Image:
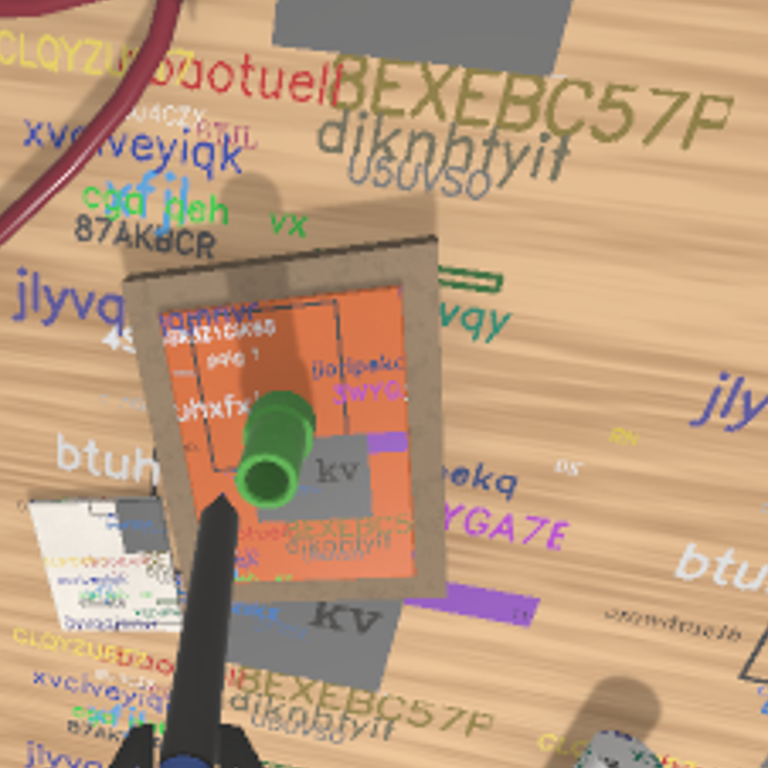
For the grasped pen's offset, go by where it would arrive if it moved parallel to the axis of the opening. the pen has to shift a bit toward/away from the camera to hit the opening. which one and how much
away, 8 mm
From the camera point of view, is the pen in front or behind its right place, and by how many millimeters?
In front, 8 mm
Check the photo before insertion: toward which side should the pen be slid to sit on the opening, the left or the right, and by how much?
The right, 10 mm
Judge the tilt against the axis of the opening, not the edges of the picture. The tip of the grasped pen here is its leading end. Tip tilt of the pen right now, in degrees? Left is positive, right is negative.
+6°
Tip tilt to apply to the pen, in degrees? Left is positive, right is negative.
-6°
